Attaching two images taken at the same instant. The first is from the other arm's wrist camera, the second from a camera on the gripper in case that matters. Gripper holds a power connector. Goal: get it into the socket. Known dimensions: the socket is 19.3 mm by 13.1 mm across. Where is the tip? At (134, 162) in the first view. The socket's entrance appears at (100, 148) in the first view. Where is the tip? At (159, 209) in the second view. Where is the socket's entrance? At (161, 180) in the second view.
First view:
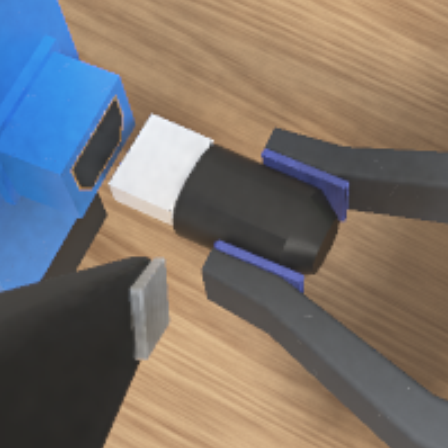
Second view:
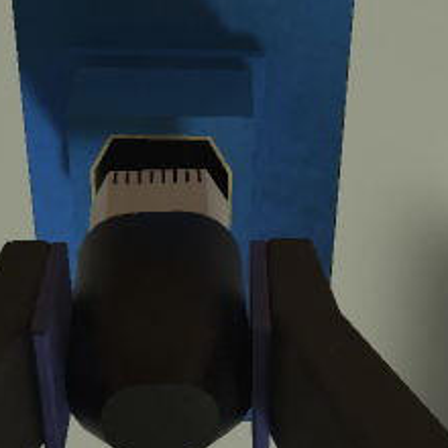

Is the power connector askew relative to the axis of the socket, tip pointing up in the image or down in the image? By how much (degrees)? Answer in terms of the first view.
Up, 3°
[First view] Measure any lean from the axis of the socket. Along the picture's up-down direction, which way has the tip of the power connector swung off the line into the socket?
Upward
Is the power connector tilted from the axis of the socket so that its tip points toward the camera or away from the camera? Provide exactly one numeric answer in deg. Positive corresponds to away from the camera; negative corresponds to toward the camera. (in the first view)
0
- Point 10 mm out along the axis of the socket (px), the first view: (141, 164)
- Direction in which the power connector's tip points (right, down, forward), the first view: [-0.90, -0.40, 0.16]
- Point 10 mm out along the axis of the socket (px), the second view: (158, 215)
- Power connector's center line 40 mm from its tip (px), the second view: (160, 386)
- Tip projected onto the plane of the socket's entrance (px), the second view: (162, 180)
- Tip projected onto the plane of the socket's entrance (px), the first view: (99, 148)
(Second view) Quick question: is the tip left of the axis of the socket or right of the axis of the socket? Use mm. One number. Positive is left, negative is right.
-0.1
